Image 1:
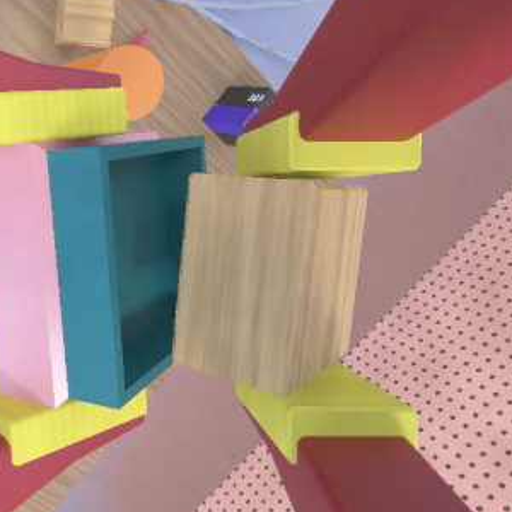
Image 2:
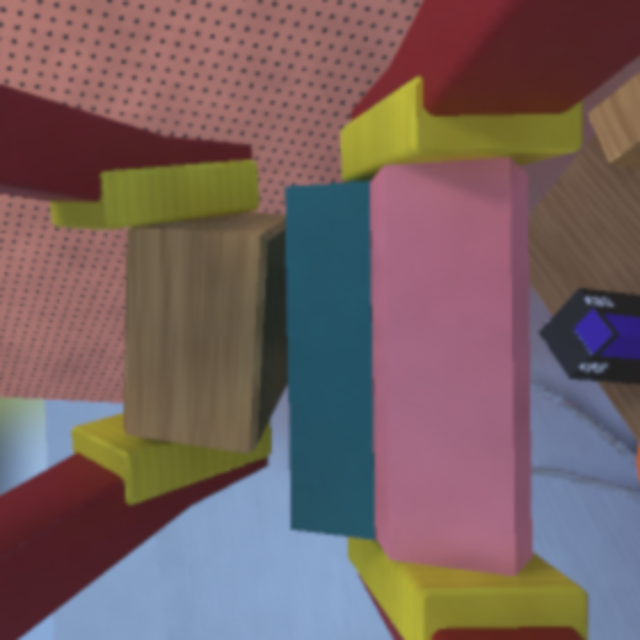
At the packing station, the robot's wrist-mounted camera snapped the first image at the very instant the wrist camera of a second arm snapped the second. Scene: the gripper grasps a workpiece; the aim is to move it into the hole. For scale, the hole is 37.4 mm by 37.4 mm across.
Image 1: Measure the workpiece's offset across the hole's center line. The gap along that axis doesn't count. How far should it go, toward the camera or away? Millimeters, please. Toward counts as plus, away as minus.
+6.2 mm

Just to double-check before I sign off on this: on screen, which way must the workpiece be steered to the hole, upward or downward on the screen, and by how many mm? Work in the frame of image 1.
Upward, 0.7 mm

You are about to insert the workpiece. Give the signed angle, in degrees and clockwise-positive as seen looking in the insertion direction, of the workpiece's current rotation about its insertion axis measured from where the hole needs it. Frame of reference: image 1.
+8.0°

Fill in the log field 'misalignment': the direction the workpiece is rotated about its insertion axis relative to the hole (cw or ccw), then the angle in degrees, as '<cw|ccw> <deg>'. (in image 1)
cw 8.0

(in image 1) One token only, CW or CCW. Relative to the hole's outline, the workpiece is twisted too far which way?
CW

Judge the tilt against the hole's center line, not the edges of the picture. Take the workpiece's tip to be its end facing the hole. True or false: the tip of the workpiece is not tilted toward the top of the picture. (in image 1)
False

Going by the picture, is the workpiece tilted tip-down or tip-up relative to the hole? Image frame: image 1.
tip-up

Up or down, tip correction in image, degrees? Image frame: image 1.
Down 6.3°

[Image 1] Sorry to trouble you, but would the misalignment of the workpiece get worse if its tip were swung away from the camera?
Yes

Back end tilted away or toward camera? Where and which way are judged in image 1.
toward

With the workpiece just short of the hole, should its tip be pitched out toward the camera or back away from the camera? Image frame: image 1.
Out toward the camera
